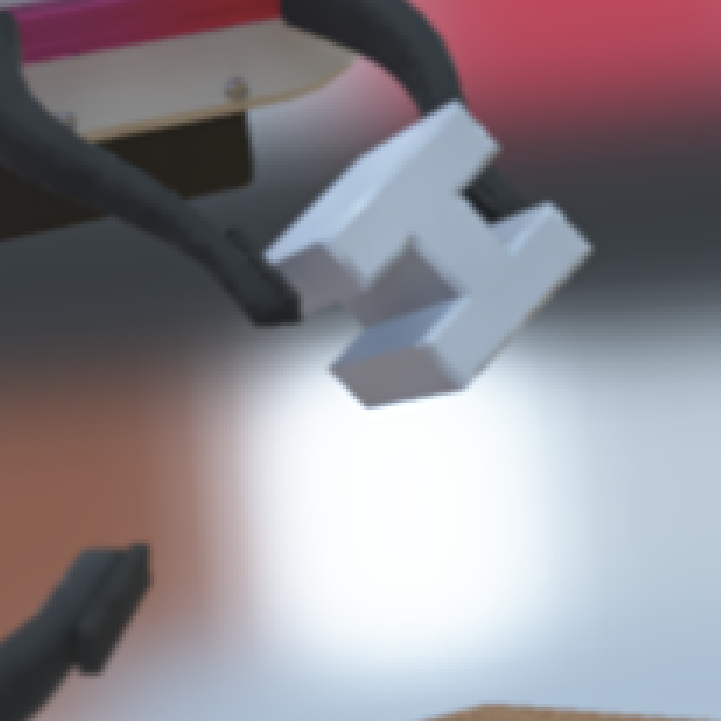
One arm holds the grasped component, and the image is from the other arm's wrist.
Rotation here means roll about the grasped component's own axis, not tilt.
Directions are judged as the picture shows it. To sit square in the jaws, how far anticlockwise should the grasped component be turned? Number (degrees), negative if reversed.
-30
